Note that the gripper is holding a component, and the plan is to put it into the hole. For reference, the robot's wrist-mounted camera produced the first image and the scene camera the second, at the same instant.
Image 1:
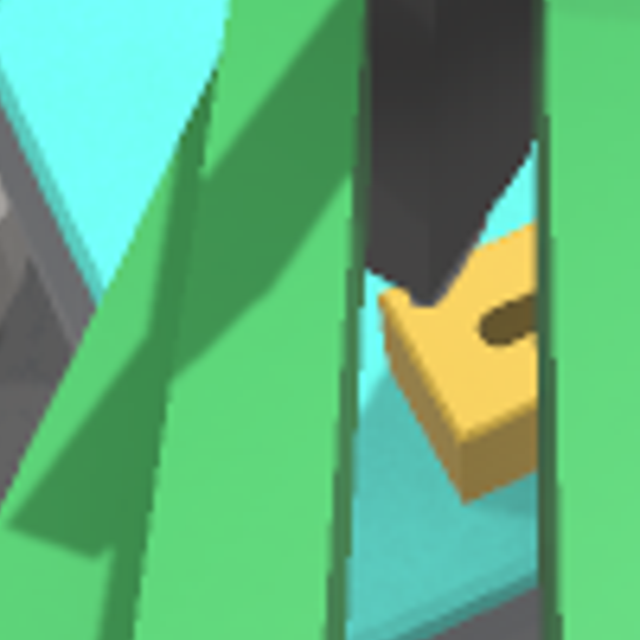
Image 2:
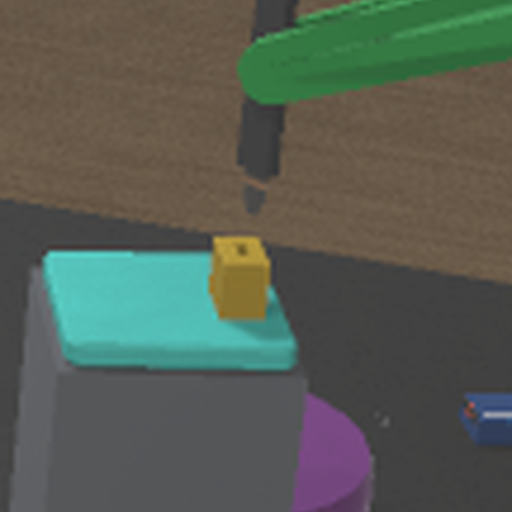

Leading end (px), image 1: (447, 282)
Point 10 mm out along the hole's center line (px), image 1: (538, 245)
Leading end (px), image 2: (251, 213)
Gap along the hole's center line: 11 mm
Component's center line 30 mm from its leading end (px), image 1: (455, 32)
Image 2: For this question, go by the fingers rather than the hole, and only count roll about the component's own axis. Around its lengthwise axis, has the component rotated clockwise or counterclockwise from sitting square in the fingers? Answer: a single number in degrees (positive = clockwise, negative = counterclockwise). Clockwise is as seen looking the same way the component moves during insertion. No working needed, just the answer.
30
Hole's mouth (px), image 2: (242, 250)
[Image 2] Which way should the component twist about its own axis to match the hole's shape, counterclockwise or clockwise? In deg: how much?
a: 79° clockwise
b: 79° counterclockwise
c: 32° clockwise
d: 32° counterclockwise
c
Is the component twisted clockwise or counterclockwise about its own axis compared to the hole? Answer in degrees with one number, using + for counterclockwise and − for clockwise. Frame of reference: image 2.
32
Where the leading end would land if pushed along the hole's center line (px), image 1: (452, 348)
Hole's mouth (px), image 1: (538, 309)
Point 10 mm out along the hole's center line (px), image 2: (247, 207)
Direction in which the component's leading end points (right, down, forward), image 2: [-0.10, 0.94, 0.32]
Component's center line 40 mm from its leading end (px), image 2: (272, 33)
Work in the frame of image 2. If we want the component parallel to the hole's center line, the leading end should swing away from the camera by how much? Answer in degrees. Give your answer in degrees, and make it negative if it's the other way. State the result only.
2
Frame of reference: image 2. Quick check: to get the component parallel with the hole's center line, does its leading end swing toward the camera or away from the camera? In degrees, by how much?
Away, 2°
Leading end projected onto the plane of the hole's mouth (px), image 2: (246, 260)
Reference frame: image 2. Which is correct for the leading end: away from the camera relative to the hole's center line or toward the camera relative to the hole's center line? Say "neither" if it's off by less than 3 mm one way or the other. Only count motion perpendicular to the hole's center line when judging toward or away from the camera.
Toward
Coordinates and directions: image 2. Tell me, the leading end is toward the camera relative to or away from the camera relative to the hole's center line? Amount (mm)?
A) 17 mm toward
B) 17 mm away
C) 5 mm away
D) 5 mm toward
D
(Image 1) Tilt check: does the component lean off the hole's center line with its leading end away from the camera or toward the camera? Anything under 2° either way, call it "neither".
neither
